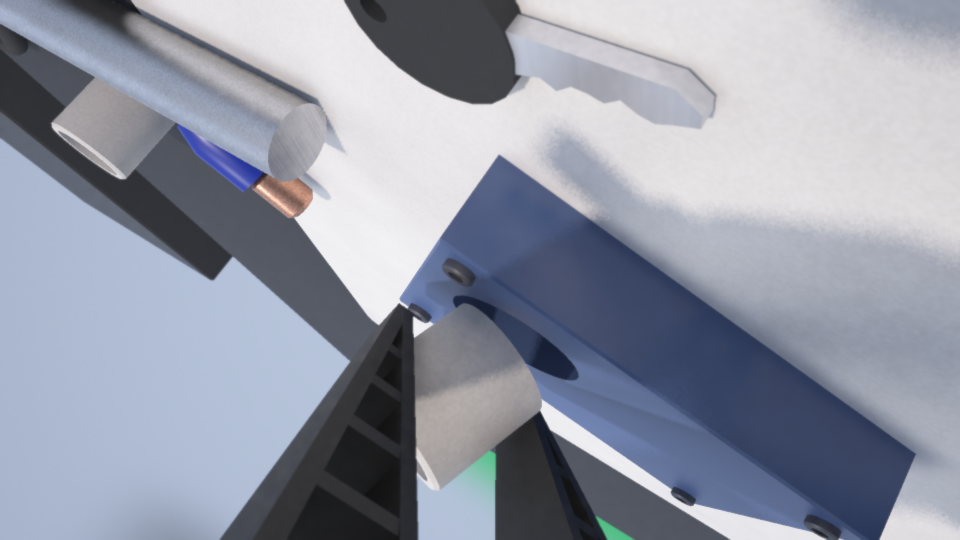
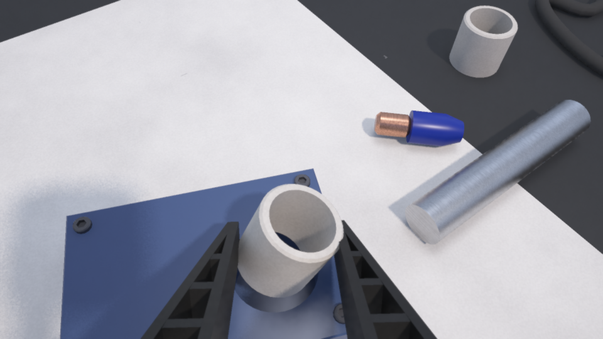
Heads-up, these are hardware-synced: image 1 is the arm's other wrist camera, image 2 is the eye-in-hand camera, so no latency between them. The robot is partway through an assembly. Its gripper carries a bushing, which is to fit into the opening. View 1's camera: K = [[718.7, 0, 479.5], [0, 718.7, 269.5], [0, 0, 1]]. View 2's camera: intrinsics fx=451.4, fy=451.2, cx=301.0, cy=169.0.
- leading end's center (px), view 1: (498, 358)
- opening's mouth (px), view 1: (514, 338)
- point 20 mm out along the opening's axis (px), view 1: (453, 434)
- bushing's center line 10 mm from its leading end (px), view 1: (454, 390)
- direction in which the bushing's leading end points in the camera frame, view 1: [0.78, -0.54, 0.31]
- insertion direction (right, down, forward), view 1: [0.54, -0.80, 0.28]
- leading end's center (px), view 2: (274, 259)
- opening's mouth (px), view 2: (274, 268)
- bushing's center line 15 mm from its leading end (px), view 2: (292, 234)
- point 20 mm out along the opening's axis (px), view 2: (272, 238)
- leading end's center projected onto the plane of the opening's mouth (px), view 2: (274, 265)
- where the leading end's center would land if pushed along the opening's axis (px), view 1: (511, 338)

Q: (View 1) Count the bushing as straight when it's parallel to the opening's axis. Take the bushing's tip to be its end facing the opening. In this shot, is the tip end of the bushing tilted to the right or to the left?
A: It's tilted to the right.

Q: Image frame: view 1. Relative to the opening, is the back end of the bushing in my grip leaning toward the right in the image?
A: No

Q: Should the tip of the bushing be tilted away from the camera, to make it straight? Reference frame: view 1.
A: No

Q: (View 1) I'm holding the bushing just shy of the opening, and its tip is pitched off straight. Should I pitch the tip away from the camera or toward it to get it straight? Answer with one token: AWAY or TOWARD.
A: TOWARD
